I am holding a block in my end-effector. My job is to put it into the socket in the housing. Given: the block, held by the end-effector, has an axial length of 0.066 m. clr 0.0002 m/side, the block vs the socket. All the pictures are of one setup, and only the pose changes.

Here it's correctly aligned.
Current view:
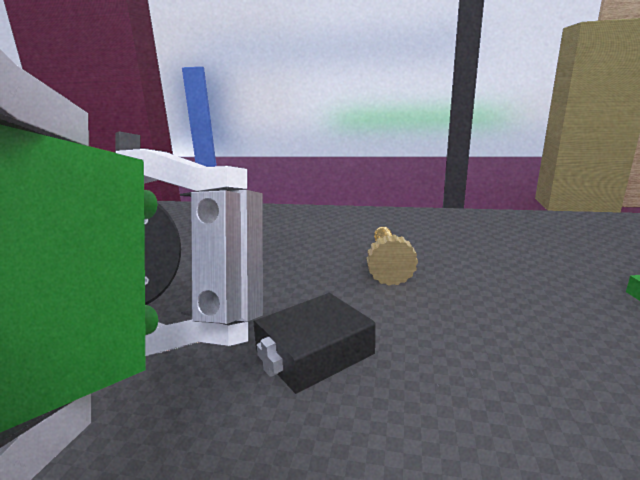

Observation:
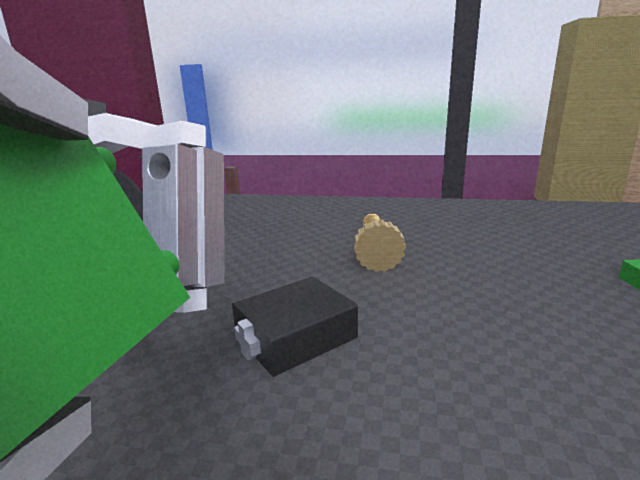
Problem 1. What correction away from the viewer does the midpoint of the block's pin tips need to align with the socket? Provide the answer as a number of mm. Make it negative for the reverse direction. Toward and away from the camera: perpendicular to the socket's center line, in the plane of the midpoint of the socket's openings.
7.2

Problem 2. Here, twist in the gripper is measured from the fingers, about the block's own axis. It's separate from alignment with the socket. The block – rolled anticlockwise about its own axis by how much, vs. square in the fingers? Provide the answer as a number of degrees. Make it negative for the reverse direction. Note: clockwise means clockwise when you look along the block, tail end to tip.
25

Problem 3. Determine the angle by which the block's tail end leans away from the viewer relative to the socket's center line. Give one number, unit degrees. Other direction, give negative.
-8

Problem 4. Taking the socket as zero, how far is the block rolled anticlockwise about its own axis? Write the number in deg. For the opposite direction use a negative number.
24
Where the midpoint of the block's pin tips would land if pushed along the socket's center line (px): (177, 216)

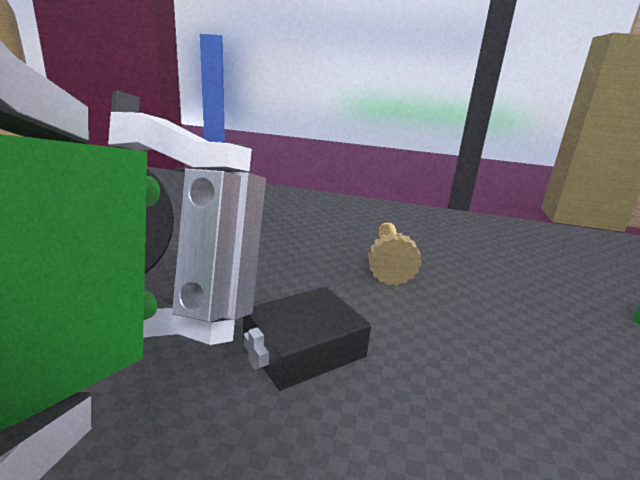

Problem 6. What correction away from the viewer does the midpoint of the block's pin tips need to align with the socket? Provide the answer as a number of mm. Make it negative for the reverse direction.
-6.3

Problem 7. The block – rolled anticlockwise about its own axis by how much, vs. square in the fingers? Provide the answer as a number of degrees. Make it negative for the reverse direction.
-8

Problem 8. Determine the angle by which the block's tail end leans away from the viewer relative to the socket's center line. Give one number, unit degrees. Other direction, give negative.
1

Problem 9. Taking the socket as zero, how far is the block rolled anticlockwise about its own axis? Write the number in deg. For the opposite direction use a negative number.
-1
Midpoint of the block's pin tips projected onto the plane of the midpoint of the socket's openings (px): (179, 247)

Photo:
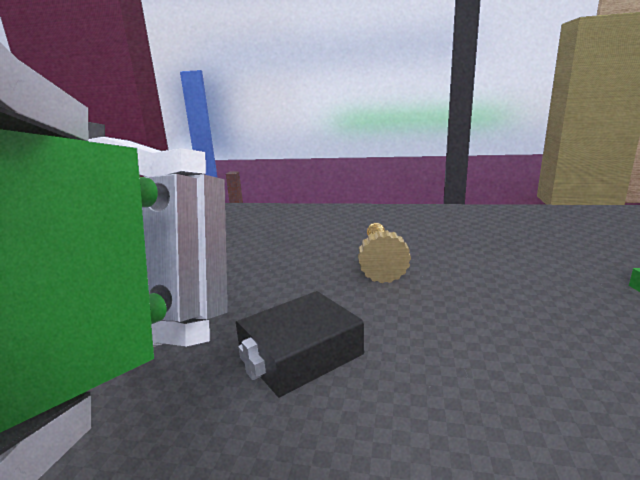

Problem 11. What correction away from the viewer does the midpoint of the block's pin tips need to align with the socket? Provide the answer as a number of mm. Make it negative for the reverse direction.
8.8

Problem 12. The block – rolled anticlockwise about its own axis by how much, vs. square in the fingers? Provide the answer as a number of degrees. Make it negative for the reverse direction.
0

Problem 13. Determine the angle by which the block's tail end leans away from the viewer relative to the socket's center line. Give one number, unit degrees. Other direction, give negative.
4

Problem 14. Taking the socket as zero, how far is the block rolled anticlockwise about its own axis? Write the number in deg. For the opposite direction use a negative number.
-1
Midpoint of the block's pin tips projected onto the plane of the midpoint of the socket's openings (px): (181, 249)

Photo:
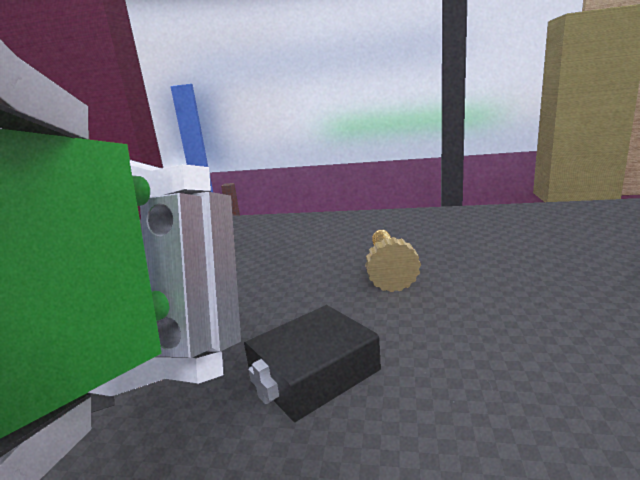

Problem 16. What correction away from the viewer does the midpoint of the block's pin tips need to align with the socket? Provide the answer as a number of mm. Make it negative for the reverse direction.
-2.0

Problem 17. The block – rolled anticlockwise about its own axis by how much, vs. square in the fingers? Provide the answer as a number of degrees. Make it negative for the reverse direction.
5

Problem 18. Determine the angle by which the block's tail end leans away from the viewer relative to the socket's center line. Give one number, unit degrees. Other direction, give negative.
3

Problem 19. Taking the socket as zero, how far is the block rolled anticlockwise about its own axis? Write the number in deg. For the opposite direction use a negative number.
1
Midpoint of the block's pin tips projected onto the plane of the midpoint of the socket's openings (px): (155, 247)

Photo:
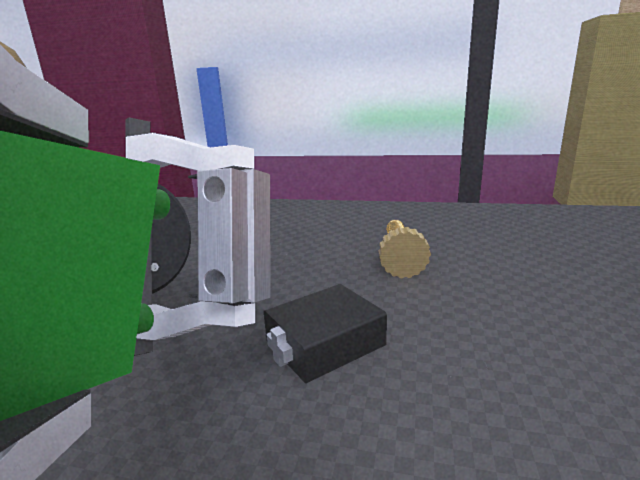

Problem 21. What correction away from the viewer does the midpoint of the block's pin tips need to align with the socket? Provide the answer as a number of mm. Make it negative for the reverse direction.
-0.4

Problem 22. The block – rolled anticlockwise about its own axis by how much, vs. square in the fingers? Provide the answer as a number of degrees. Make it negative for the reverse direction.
-11

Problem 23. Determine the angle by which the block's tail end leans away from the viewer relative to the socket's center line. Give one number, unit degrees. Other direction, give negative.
2

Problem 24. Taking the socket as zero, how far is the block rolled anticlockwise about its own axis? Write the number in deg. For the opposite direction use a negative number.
-11
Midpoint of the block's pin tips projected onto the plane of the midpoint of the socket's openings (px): (213, 256)

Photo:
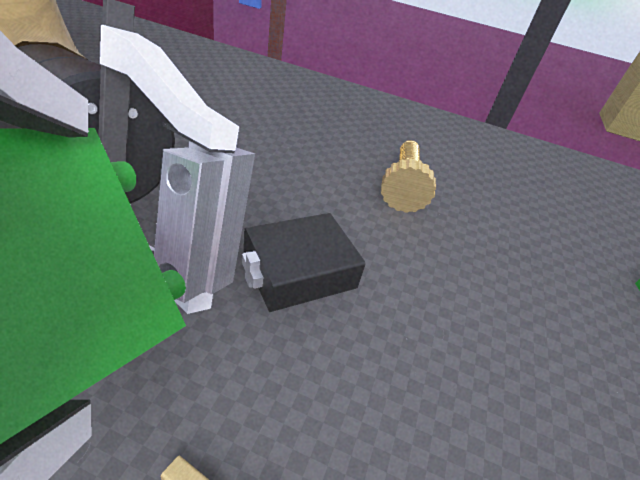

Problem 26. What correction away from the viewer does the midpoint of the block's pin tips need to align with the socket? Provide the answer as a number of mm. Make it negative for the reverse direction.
2.9

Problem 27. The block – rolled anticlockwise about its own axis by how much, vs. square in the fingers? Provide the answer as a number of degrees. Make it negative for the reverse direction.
18

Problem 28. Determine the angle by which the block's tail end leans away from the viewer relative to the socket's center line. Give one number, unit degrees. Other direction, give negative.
0

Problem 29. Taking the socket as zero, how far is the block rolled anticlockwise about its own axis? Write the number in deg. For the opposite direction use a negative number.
39
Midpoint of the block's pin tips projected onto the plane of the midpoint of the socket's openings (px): (178, 222)
